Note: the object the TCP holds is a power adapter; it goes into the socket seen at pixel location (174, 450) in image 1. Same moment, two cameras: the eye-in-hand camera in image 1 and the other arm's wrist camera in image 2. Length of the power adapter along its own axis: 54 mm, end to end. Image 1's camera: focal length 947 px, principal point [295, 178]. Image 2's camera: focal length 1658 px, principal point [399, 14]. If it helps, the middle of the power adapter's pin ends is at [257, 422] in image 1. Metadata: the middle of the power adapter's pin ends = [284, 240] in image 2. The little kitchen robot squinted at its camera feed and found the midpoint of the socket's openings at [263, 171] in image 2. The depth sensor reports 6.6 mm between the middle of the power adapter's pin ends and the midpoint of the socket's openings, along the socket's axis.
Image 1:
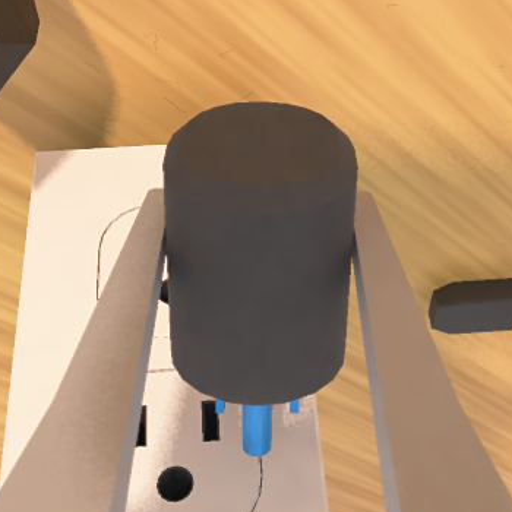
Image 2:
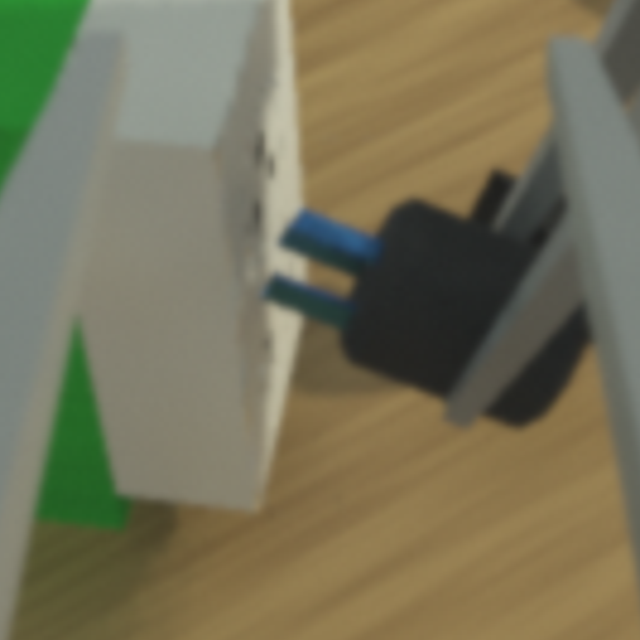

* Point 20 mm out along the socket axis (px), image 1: [164, 398]
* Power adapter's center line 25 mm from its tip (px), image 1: [258, 303]
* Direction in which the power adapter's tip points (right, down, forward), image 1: [-0.03, 0.88, 0.48]
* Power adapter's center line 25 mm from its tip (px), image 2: [415, 293]
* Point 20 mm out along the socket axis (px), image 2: [372, 182]
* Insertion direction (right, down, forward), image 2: [-0.99, -0.09, 0.10]
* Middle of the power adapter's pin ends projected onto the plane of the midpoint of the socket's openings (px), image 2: [247, 236]
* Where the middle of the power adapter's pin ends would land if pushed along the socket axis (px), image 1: [257, 439]
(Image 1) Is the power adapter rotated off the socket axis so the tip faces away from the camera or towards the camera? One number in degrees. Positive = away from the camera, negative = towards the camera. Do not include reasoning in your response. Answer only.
-21
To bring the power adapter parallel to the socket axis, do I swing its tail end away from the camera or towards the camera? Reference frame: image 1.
Towards
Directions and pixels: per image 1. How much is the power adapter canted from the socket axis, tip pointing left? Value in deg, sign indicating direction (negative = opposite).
+4
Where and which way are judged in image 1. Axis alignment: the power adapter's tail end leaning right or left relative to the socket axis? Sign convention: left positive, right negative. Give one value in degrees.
-4
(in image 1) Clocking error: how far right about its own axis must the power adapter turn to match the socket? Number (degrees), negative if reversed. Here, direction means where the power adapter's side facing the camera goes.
+4
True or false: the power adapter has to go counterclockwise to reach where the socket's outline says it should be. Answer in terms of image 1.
True.
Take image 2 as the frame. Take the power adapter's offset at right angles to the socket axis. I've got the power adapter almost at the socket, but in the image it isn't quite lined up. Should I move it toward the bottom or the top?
top
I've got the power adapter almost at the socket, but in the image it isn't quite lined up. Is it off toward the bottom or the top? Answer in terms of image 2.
bottom
